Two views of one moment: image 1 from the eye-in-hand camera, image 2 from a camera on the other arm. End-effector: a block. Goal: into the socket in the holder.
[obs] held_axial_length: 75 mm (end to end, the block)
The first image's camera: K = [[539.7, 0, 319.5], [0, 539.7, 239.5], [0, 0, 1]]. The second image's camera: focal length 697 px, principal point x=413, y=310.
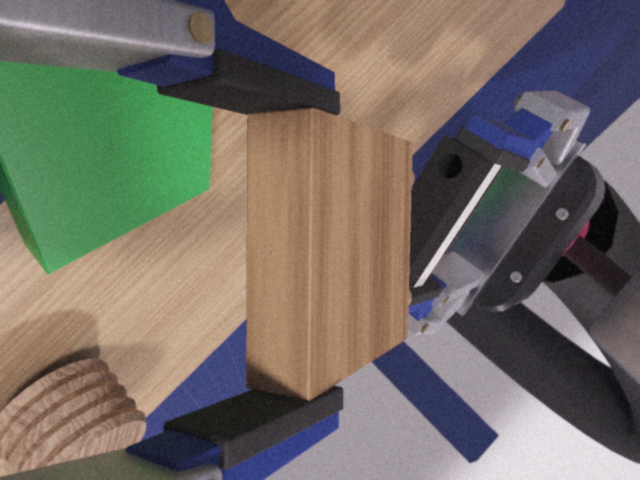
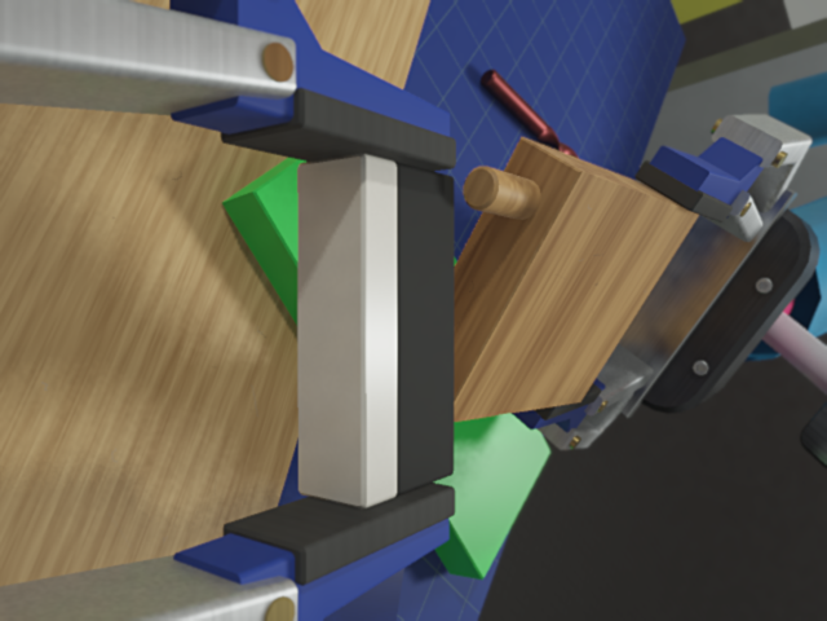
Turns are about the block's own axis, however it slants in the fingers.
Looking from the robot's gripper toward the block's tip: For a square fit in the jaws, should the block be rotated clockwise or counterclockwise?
Counterclockwise
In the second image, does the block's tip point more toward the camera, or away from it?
Toward
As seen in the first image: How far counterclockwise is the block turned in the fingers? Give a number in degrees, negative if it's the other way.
-2
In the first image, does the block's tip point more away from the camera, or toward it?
Away
